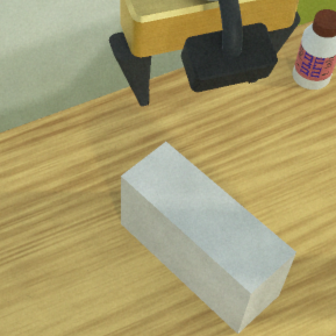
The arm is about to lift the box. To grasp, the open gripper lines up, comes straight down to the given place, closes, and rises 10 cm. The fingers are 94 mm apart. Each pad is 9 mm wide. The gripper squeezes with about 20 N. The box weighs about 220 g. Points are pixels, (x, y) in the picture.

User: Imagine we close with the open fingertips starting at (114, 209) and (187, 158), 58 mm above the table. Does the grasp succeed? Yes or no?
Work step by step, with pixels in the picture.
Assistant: Way in: clear.
The fingers overlap it by 32 mm from their tips.
Width at the pads: 59 mm
Once gripped, the pads press on it head-on.
Weight: about 220 g
Center of mass: (201, 236), 71 mm horizontally from the middle of where it's gripped
The pads can hold that.
Answer: Yes
